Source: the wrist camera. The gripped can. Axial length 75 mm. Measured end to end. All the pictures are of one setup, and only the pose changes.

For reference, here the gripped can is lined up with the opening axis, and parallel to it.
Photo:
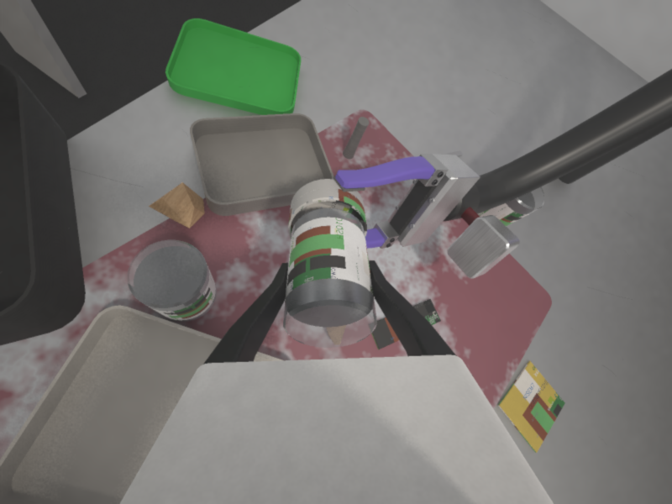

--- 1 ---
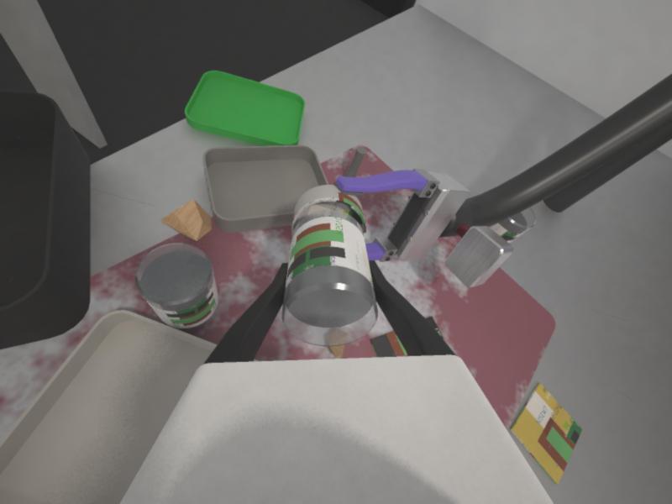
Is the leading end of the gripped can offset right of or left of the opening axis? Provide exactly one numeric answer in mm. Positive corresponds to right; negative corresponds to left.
-0.7
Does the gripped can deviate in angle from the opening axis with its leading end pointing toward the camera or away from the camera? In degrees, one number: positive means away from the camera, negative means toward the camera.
0
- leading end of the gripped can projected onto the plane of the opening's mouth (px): (328, 230)
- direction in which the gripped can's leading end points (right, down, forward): [-0.04, -0.62, 0.78]
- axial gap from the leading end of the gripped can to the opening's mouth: 11.8 mm

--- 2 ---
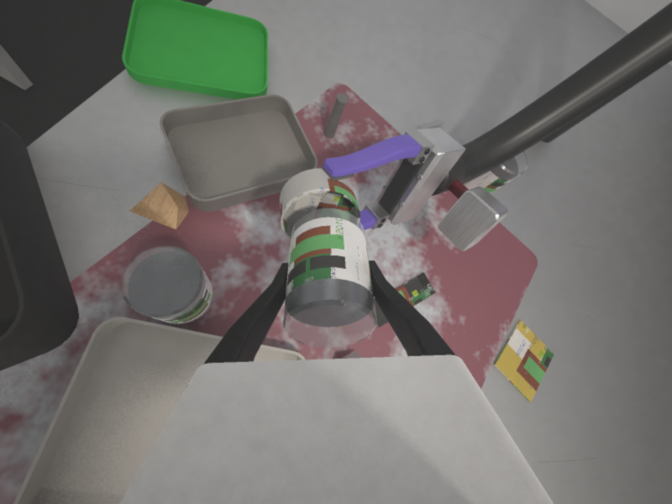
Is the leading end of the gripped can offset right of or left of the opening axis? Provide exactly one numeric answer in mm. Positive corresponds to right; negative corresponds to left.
3.5
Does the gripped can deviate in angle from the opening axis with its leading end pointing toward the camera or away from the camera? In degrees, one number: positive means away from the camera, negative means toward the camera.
5
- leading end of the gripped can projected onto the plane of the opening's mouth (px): (326, 226)
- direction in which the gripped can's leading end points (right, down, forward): [-0.04, -0.74, 0.67]
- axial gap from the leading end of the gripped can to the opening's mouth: 8.1 mm

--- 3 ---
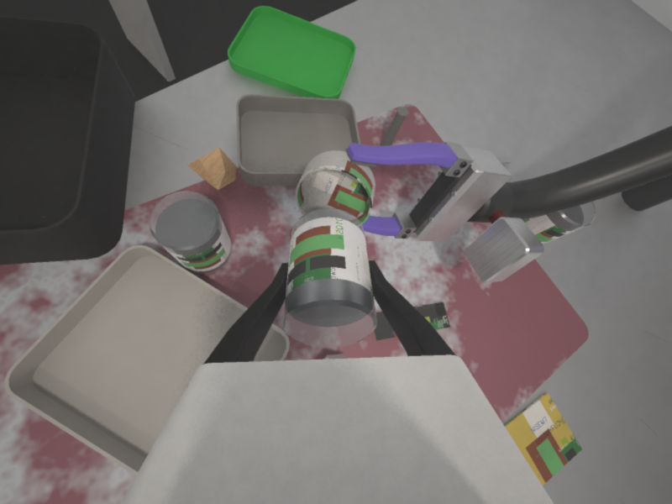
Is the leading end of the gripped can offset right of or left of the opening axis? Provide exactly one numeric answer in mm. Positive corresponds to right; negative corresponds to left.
3.6
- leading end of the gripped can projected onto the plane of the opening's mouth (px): (333, 216)
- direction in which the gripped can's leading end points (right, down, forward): [-0.04, -0.74, 0.67]
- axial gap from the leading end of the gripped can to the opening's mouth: 21.0 mm

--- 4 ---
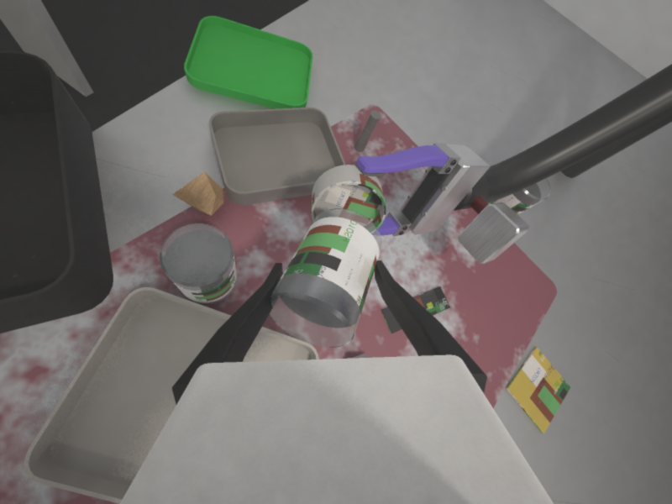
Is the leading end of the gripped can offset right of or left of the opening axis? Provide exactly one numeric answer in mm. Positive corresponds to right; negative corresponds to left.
-2.8
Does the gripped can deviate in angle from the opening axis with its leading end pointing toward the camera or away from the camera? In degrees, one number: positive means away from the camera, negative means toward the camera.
2
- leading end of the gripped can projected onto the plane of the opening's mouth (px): (345, 215)
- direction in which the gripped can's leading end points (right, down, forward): [0.31, -0.70, 0.65]
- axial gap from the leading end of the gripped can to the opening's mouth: 22.9 mm

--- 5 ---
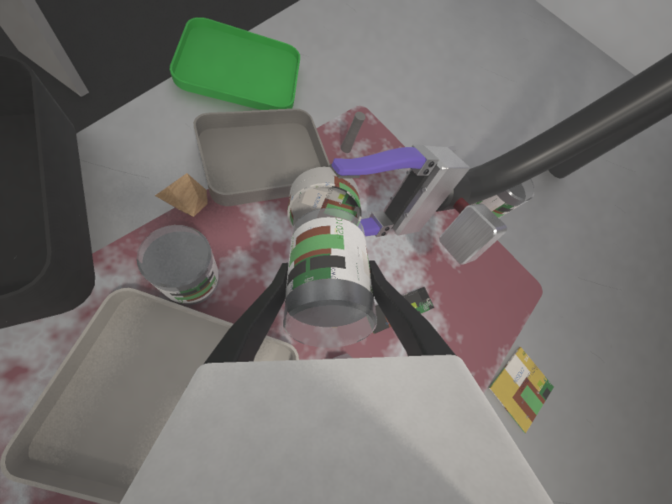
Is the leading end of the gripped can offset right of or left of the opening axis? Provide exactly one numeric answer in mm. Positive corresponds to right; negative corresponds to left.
2.2
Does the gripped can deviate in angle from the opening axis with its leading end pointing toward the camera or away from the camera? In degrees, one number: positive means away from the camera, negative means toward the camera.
0
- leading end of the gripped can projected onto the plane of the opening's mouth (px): (327, 214)
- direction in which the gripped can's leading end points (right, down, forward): [-0.04, -0.74, 0.67]
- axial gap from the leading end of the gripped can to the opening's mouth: 22.4 mm

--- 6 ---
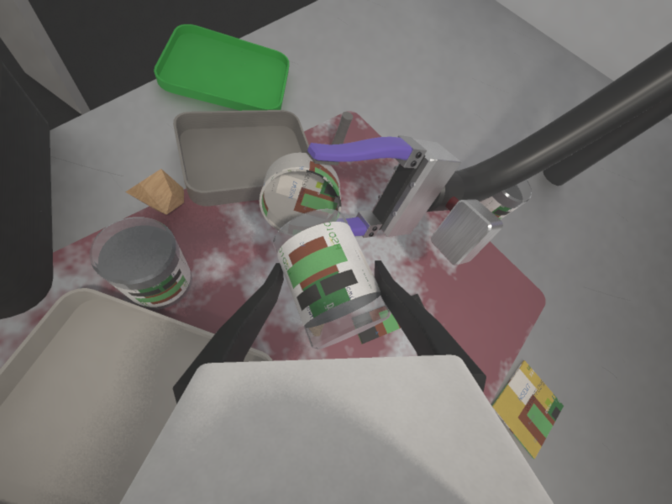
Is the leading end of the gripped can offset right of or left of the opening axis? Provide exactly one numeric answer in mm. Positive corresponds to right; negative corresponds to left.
6.7
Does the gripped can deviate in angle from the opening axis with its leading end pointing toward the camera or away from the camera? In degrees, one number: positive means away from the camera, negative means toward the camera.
-23
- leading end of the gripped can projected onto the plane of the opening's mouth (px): (309, 215)
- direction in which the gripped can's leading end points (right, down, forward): [-0.39, -0.86, 0.33]
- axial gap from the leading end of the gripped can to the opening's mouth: 17.3 mm
